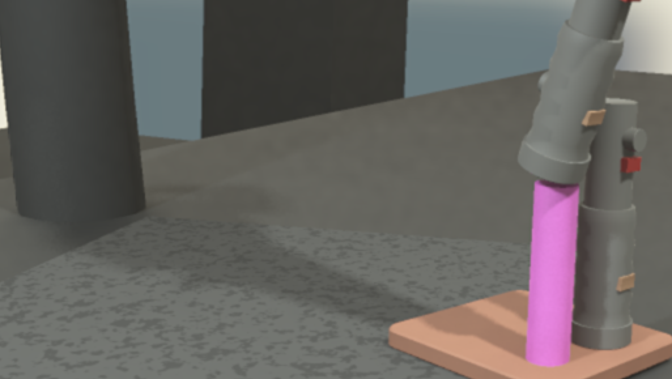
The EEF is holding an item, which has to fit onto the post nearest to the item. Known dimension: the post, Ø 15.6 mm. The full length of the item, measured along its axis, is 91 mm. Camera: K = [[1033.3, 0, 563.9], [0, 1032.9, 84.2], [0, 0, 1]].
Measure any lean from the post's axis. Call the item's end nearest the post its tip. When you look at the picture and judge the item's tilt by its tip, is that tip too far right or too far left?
The tip is too far left.

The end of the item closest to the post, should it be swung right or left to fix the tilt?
It should be swung right.

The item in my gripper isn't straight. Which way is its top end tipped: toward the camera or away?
Toward the camera.

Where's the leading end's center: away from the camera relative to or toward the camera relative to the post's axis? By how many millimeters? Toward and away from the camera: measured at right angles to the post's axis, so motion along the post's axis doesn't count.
Unclear from this view: probably between 6.0 mm toward and 5.0 mm away. A closer look or another angle would help.

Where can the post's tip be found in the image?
(557, 183)

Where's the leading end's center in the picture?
(550, 168)

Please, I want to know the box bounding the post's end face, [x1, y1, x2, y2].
[534, 179, 579, 187]

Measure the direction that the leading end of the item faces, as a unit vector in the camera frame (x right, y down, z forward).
[-0.29, 0.91, 0.29]

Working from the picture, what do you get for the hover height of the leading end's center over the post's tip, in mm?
5.7

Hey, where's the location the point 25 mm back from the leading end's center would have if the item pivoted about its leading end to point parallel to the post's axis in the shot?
(554, 96)
